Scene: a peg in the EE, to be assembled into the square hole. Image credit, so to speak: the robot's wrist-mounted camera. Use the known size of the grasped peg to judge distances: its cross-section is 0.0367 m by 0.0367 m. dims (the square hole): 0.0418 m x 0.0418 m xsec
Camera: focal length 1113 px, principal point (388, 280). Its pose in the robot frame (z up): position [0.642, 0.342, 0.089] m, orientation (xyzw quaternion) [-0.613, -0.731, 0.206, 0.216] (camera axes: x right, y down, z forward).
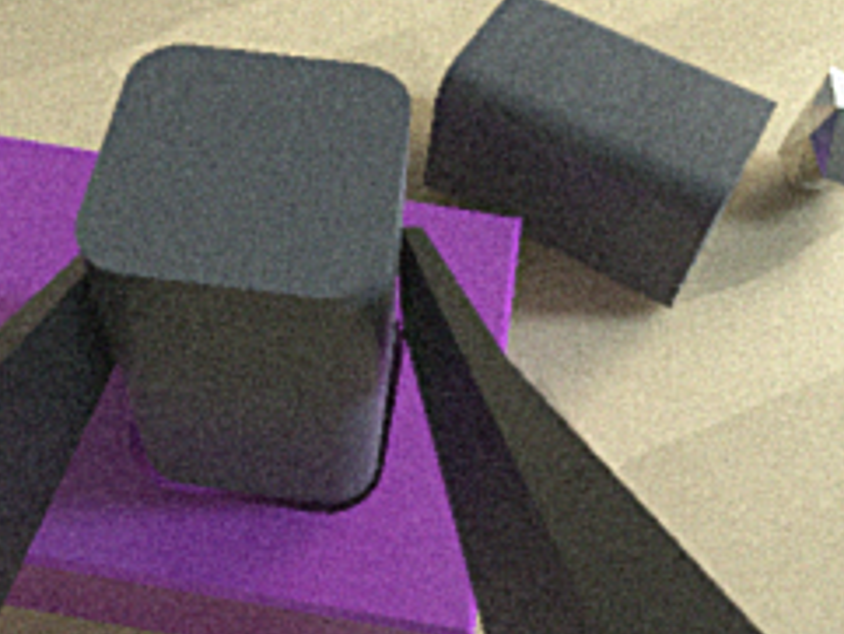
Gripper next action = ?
Twist the peg 2 degrees clockwise, as seen from its top. Move the peg 2.1 mm farther from the camera. Then push it straight in.
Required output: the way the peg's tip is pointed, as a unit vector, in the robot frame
[-0.01, 0.02, -1.00]
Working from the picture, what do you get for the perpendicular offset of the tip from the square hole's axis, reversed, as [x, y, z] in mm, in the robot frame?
[-2.0, -0.9, 0.0]
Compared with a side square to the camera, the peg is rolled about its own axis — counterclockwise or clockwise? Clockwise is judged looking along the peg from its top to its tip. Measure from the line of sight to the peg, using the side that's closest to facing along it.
Clockwise
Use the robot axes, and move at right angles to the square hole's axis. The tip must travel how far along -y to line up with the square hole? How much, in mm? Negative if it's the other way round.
0.9
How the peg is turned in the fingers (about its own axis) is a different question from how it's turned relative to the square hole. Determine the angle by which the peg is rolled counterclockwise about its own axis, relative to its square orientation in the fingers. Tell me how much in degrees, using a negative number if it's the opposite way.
-10
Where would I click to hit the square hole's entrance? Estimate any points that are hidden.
(271, 386)
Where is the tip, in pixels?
(274, 389)
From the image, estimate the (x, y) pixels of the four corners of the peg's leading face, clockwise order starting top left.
(188, 284), (397, 309), (370, 508), (136, 478)
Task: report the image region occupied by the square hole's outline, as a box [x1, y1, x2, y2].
[113, 266, 412, 524]
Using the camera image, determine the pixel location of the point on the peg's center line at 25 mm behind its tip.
(265, 307)
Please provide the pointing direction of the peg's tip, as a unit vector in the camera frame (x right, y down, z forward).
[-0.04, 0.56, 0.83]
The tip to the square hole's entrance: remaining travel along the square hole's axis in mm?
2.9 mm
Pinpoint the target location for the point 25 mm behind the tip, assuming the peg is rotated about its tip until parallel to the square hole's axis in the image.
(270, 306)
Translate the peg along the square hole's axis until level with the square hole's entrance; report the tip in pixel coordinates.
(274, 397)
